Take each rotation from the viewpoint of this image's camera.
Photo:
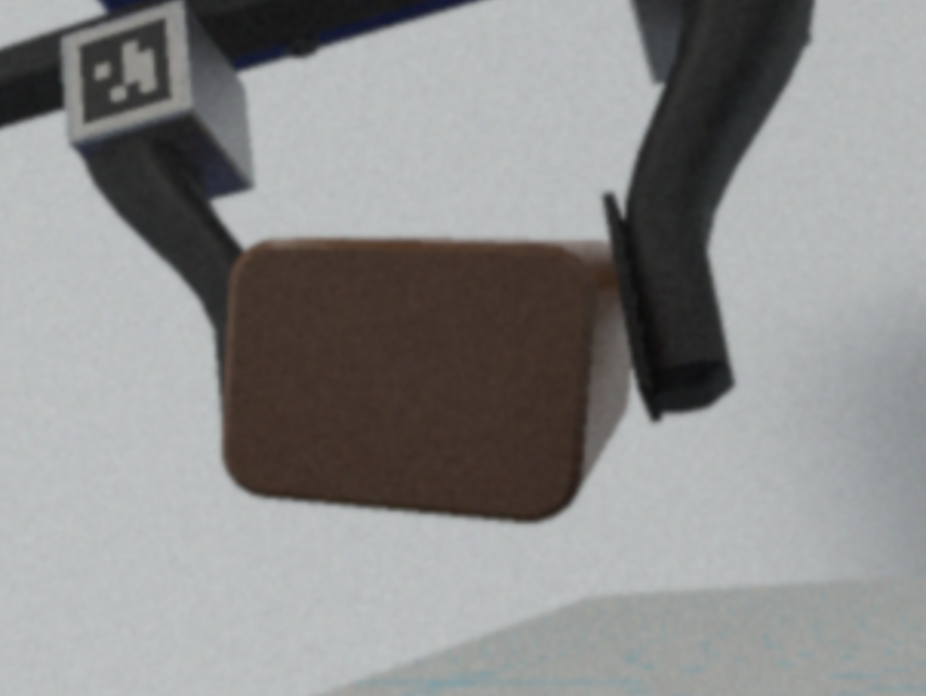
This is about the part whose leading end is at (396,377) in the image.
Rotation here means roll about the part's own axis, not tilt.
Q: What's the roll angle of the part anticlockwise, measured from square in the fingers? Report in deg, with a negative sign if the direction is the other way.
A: -15
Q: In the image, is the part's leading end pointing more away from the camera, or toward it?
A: toward
